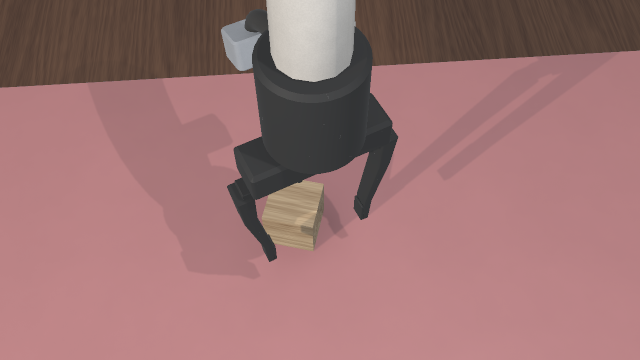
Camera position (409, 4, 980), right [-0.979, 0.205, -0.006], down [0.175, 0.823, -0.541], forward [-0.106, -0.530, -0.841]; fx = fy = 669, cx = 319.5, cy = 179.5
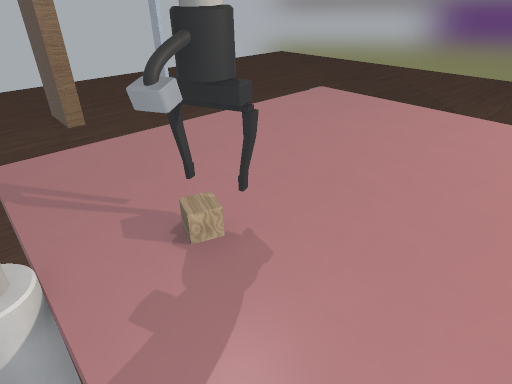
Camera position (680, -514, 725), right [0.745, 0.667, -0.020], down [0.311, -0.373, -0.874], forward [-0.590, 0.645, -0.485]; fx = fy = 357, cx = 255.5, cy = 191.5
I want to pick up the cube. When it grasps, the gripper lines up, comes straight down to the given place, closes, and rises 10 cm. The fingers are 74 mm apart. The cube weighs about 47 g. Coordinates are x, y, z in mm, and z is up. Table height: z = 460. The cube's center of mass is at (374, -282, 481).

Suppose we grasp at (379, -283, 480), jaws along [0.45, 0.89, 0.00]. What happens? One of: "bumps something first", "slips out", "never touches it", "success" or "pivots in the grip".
success
